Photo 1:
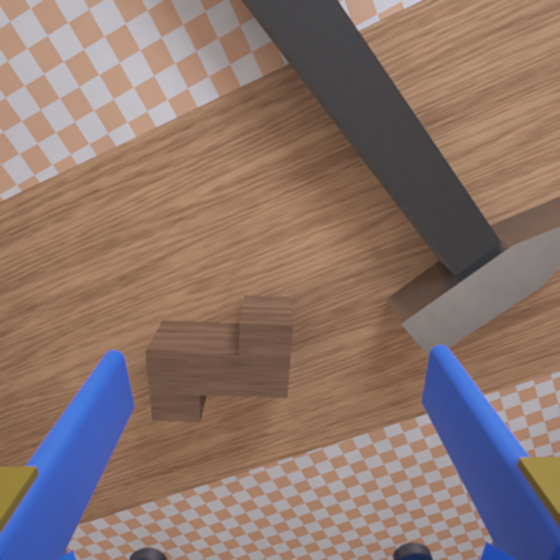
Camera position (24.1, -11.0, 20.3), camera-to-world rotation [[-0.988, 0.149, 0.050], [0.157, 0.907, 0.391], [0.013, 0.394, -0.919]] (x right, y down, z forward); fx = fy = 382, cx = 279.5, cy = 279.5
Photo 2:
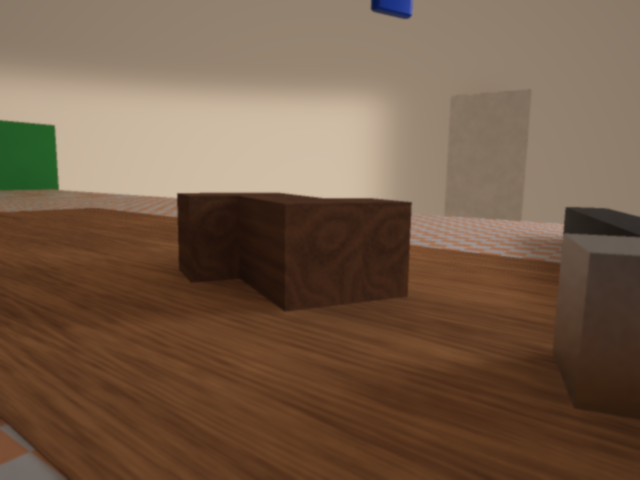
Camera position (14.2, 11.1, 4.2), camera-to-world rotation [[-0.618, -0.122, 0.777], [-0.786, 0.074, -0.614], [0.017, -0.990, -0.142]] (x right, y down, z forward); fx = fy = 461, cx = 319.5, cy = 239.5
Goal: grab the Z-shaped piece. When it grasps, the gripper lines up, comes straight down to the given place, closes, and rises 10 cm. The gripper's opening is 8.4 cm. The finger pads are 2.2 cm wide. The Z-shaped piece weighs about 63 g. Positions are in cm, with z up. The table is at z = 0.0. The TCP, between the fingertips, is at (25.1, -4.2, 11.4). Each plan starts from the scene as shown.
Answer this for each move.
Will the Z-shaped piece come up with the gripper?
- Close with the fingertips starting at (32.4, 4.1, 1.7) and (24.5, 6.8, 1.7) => No
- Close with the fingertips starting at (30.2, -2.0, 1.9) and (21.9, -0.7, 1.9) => Yes
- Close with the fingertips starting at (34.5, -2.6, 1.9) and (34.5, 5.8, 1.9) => No
